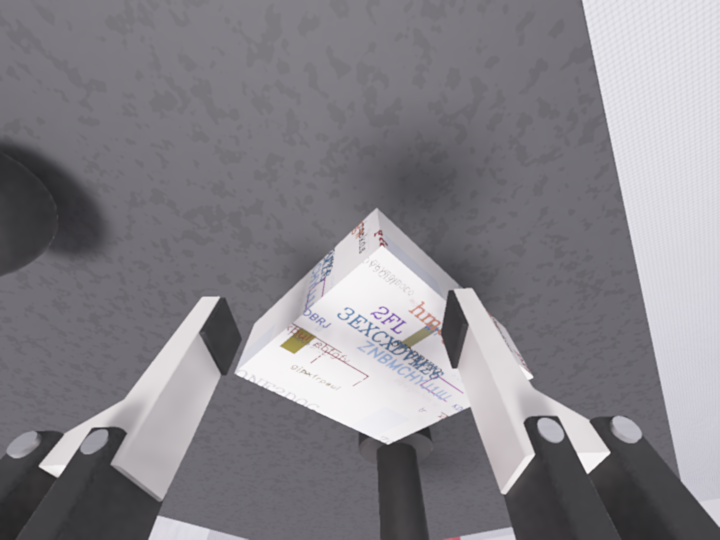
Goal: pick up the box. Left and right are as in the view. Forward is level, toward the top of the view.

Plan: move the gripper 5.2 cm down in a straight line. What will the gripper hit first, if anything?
Nothing
